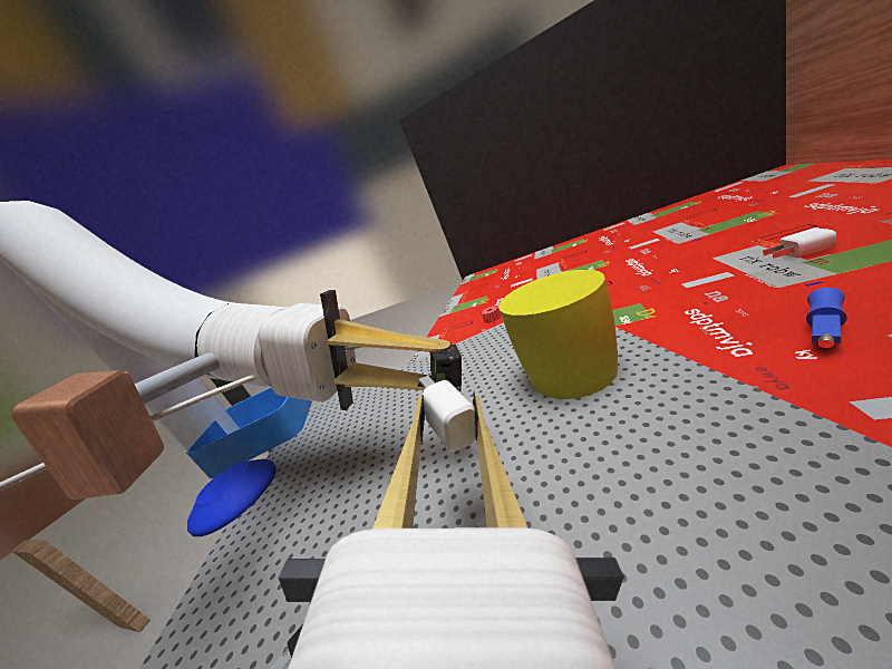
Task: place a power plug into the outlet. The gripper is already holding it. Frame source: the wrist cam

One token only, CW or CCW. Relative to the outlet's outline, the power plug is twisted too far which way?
CCW
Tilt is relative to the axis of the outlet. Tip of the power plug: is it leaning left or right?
Left.
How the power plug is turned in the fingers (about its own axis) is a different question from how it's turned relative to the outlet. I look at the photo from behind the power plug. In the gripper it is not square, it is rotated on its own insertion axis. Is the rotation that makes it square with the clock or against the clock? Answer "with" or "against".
with
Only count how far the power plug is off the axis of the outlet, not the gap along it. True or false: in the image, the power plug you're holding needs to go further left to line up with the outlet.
False
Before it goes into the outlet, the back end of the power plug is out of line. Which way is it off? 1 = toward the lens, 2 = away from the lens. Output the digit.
2
